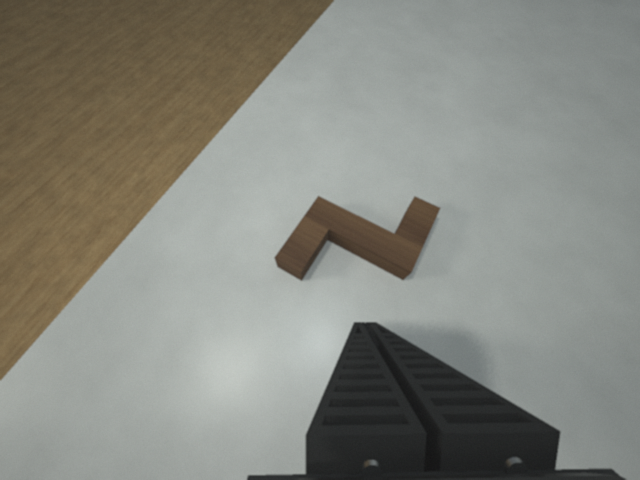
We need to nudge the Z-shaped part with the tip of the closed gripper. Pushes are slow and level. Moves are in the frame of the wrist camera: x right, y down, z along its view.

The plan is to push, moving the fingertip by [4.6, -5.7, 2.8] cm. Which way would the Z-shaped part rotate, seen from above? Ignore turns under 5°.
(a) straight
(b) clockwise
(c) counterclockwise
c

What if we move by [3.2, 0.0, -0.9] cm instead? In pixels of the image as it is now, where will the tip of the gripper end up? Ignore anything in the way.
[424, 336]

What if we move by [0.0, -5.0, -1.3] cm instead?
[369, 247]
